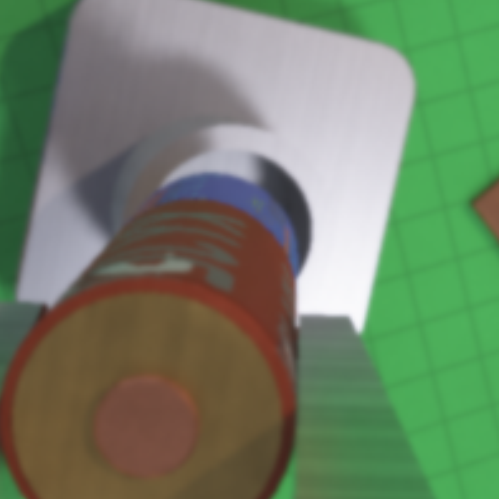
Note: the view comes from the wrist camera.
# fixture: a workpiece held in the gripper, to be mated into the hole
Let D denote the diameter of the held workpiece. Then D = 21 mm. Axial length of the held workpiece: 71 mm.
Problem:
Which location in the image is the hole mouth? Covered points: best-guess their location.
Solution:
(230, 233)

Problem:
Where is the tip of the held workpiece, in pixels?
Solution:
(212, 256)

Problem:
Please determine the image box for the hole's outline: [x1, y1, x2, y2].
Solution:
[146, 149, 312, 315]

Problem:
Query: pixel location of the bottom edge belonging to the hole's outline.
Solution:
(232, 315)

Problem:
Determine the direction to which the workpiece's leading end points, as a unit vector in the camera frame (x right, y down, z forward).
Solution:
[-0.06, -0.15, 0.99]

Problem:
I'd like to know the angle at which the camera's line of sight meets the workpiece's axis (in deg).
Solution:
10

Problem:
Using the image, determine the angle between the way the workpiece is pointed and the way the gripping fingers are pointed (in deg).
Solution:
16

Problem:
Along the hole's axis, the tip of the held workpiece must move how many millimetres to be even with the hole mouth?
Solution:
Can't tell exactly from nearly end-on: about 18 to 38 mm. A side view would settle it.

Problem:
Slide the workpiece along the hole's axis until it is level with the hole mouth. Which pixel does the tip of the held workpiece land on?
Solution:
(191, 231)

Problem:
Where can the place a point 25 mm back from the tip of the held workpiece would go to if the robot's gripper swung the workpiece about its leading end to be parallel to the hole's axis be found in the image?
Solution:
(243, 296)

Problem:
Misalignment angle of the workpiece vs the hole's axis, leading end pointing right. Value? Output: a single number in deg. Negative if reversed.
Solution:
11

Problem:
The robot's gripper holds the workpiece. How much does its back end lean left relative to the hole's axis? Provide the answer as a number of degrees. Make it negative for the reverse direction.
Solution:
11
